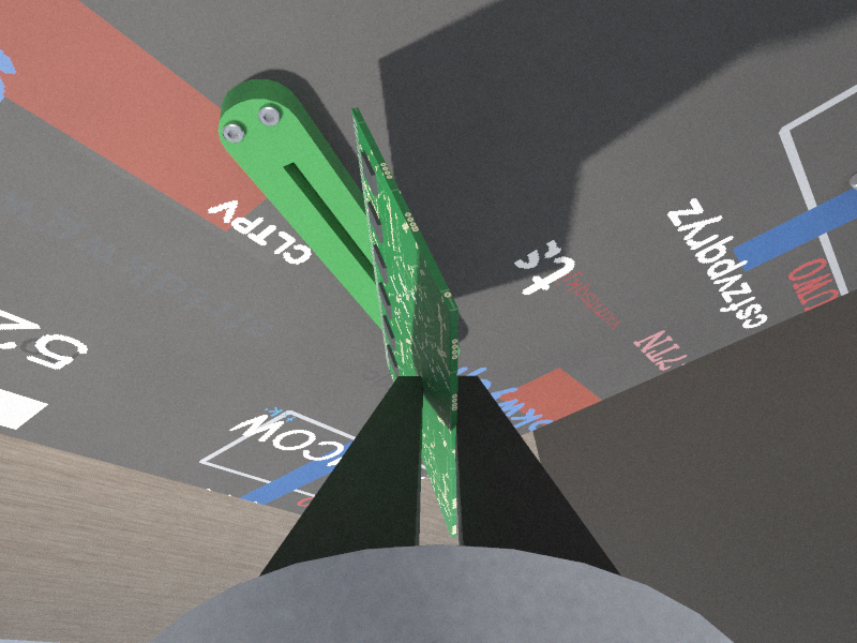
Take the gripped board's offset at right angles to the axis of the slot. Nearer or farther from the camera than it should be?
nearer

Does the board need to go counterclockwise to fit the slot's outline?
Yes

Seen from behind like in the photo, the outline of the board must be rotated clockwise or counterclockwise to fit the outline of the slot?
counterclockwise

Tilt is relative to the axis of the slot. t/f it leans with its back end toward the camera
true

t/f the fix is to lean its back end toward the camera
false

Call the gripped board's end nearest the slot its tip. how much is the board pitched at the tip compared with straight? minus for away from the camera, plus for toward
-4°

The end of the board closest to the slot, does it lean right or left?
It leans left.

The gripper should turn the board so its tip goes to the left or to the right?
So the tip goes to the right.
